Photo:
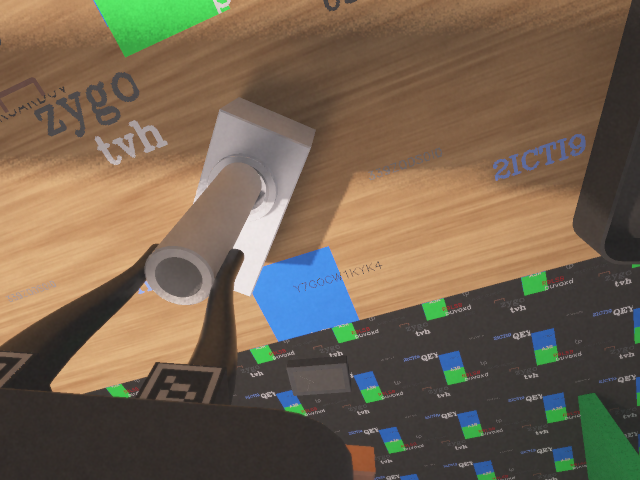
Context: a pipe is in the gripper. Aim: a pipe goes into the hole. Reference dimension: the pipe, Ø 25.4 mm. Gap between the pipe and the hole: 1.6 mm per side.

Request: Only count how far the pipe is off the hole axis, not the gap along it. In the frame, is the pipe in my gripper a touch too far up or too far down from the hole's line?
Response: up
